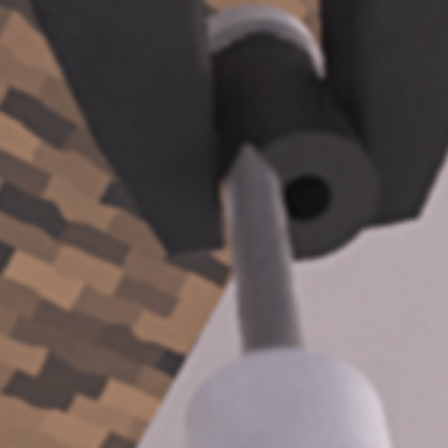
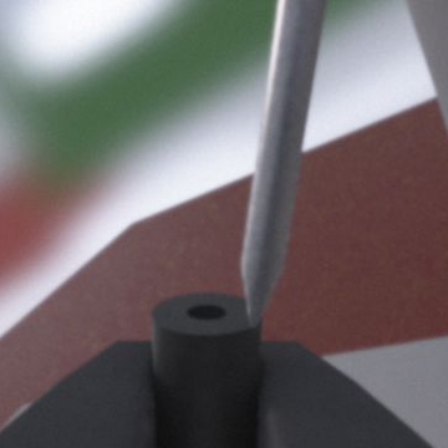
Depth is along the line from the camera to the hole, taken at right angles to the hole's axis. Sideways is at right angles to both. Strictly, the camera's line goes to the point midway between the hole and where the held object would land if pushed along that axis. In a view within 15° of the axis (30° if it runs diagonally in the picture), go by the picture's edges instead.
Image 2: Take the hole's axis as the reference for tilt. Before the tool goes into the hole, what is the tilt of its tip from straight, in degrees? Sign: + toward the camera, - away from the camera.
+4.2°
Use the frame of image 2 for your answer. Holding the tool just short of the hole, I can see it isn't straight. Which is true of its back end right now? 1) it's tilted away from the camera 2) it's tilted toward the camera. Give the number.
1
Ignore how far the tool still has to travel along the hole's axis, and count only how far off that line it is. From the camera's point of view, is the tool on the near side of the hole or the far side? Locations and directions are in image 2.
The near side.
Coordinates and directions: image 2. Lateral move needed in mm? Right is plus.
-5.6 mm
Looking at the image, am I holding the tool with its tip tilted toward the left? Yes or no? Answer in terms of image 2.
Yes
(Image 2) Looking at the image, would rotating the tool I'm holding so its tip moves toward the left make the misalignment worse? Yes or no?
Yes
